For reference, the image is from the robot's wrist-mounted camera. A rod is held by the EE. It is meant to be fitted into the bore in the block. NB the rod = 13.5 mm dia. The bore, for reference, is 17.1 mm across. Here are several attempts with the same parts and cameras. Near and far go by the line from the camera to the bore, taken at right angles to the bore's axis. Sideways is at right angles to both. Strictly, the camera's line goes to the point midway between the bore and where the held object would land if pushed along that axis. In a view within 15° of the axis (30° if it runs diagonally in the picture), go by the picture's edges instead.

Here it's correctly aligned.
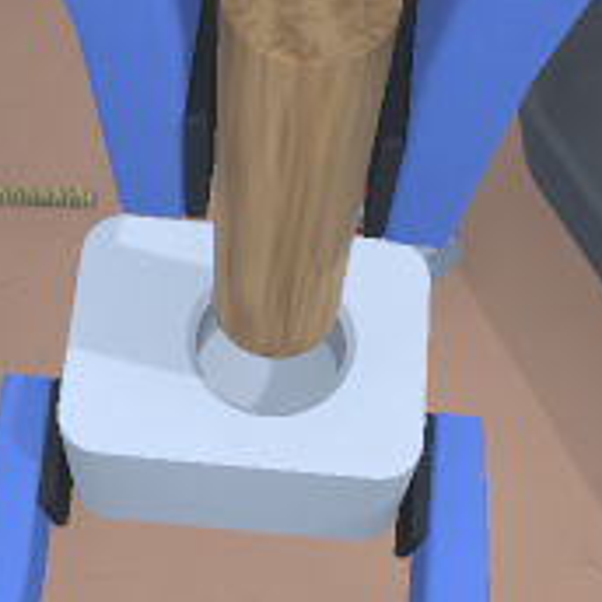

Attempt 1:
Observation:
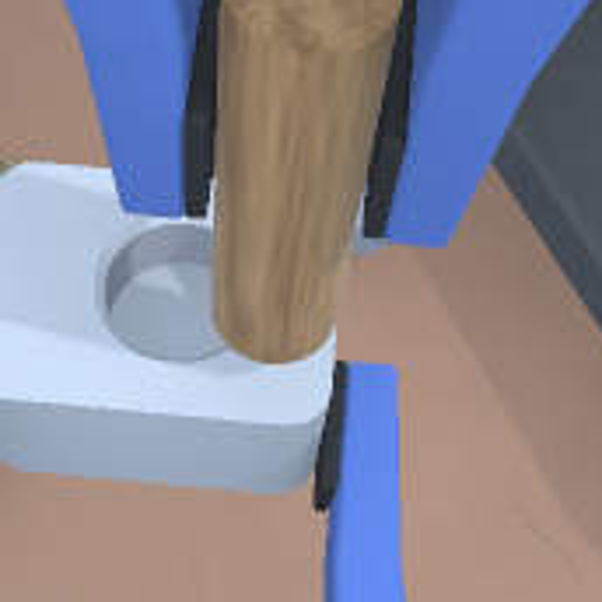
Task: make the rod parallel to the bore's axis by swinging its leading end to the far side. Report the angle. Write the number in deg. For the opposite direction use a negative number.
2
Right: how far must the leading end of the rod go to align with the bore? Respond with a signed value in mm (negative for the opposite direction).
-10.3
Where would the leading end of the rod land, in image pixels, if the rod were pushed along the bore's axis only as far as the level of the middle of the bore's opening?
(271, 330)
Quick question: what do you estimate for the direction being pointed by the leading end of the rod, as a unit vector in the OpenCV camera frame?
[-0.04, 0.41, 0.91]

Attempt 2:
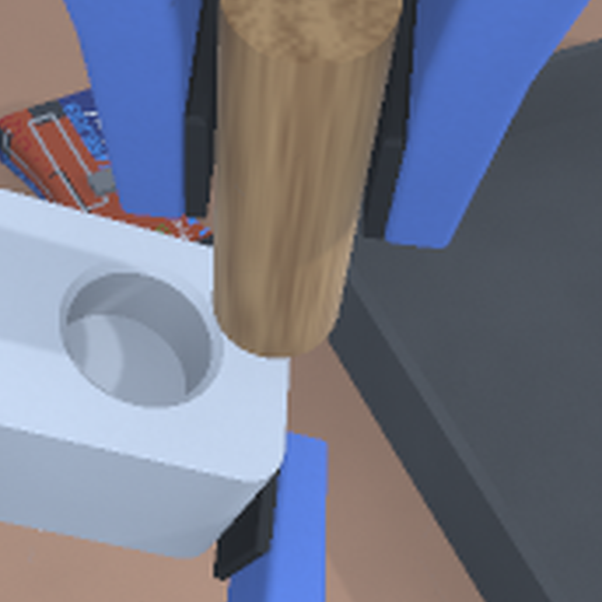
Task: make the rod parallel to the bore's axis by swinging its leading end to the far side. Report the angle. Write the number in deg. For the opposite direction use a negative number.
-15
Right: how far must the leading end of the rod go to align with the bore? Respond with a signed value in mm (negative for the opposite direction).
-10.4
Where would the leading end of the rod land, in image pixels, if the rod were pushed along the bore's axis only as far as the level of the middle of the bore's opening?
(236, 356)
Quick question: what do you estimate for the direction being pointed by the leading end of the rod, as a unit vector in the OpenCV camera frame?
[-0.03, 0.39, 0.92]
